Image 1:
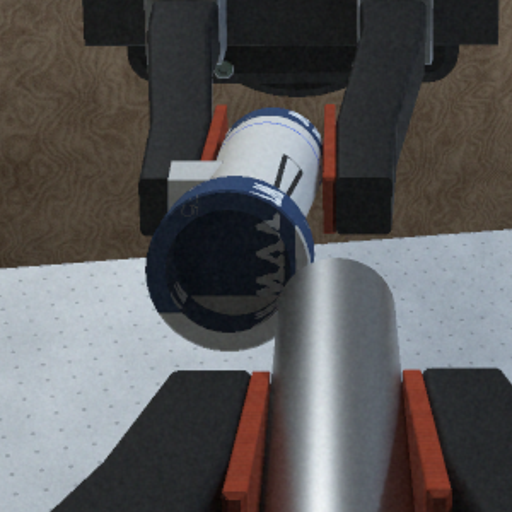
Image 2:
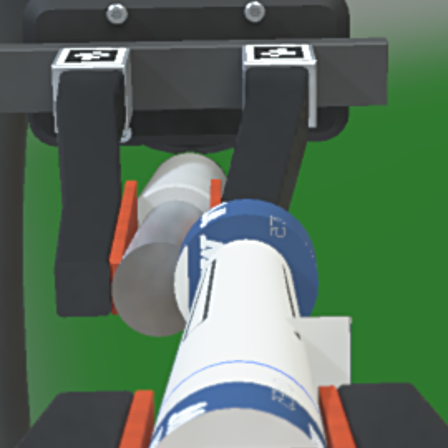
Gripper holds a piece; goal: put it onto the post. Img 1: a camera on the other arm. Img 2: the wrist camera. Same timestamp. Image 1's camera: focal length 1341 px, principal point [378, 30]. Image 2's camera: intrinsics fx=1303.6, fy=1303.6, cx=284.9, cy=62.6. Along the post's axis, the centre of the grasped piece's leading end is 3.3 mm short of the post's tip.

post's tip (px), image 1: [336, 312]
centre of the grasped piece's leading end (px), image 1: [228, 271]
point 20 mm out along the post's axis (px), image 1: [336, 241]
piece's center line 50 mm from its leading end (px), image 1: [264, 182]
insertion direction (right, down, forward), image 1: [0.03, 0.25, -0.97]
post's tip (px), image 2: [159, 289]
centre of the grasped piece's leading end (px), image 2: [247, 265]
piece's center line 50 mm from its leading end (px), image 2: [240, 417]
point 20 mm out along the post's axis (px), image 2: [150, 316]
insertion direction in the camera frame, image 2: [-0.04, 0.00, 1.00]
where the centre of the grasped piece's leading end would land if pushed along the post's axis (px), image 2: [247, 261]
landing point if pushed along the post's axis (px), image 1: [225, 284]

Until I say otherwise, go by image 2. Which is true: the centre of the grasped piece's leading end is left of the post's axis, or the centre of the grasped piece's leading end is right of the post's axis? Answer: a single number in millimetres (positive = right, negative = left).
12

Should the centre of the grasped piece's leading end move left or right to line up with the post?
left

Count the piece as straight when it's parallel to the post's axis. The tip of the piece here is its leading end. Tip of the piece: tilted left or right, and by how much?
Right by 2°

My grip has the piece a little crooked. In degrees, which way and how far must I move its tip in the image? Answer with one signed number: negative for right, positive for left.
2°

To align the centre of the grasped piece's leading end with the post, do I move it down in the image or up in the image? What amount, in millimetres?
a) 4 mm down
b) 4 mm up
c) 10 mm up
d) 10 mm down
a

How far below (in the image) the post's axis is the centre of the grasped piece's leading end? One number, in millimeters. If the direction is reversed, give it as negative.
-4

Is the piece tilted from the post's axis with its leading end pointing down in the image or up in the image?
up
